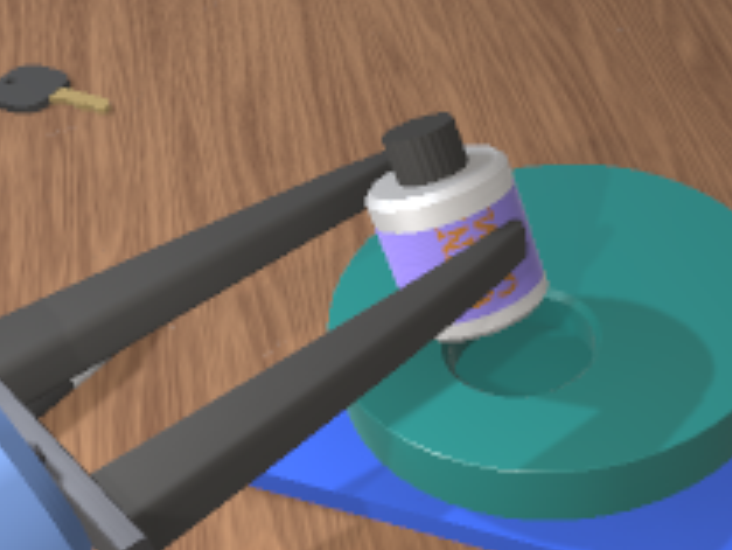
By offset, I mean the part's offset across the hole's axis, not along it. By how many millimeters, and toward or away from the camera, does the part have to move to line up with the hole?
4.9 mm toward the camera.
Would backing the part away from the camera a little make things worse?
Yes
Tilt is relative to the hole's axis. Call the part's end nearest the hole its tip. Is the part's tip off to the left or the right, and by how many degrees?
The right, 11°
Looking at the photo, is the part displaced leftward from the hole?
Yes
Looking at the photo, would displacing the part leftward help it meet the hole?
No
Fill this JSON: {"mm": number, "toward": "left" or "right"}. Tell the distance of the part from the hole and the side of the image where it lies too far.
{"mm": 9.3, "toward": "left"}
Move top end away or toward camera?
toward
